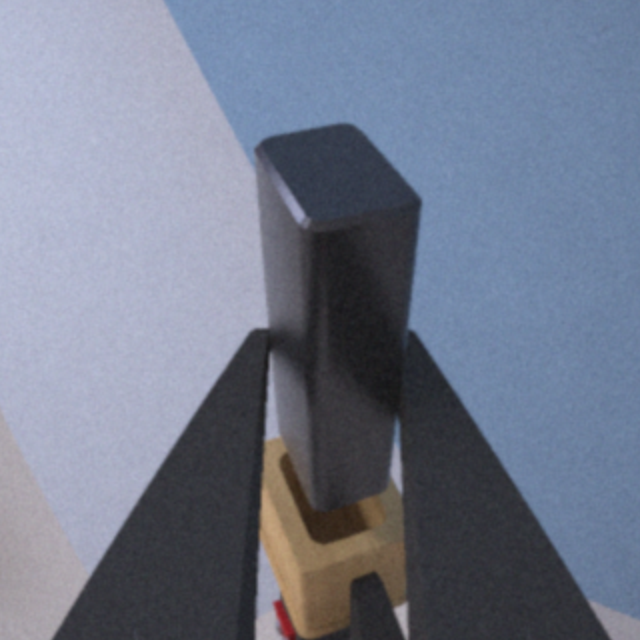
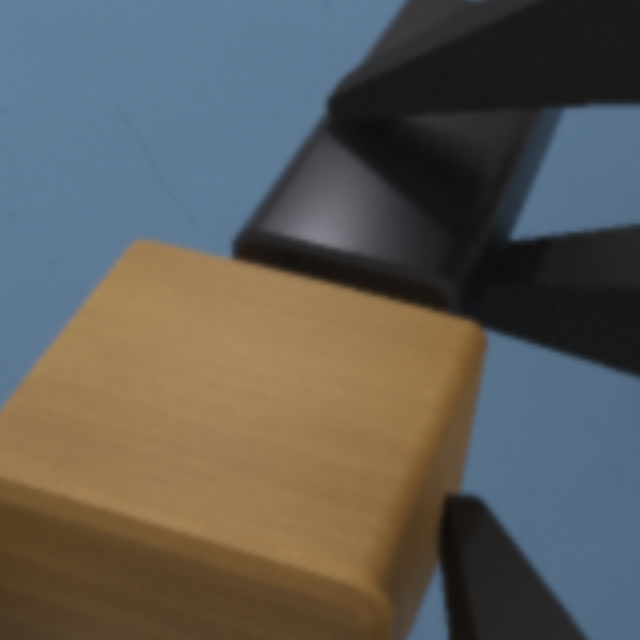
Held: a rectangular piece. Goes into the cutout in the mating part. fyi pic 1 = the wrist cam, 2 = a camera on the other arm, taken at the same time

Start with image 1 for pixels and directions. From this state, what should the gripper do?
It's lined up and straight, so push it straight in.
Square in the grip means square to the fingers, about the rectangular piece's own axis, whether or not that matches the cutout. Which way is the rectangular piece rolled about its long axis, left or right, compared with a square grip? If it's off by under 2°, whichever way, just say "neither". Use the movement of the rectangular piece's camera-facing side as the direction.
Right
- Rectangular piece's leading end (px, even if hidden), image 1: [332, 456]
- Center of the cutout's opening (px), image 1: [331, 487]
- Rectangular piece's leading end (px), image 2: [337, 320]
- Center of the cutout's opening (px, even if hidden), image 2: [298, 388]
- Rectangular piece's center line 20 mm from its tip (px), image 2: [396, 215]
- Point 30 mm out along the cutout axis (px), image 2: [394, 220]
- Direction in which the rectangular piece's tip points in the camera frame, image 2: [-0.38, 0.70, -0.60]
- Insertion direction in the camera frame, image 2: [-0.39, 0.70, -0.60]
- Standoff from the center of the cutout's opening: 11 mm
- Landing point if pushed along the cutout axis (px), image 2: [298, 388]
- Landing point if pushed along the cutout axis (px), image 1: [331, 487]
